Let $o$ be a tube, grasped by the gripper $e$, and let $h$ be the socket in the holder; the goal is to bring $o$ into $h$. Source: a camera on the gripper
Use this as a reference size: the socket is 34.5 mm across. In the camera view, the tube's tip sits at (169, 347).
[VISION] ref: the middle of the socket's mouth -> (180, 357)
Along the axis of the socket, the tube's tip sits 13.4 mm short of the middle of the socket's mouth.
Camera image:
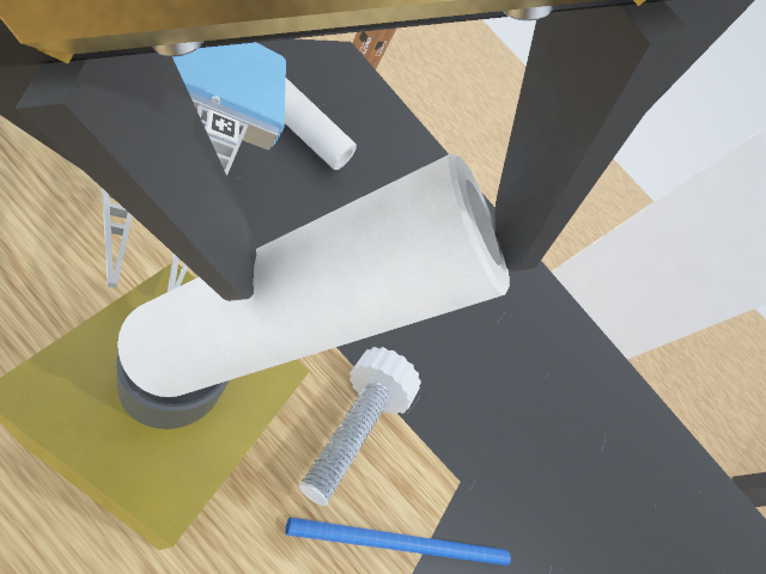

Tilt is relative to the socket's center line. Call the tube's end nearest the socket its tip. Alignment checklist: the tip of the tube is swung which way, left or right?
left
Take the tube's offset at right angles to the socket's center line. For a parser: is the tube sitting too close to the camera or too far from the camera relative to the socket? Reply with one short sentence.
It is too close to the camera.
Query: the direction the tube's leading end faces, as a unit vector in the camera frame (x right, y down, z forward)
[-0.85, 0.31, 0.42]
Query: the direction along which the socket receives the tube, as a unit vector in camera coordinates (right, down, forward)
[-0.47, 0.50, 0.73]
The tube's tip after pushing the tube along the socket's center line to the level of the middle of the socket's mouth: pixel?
(166, 361)
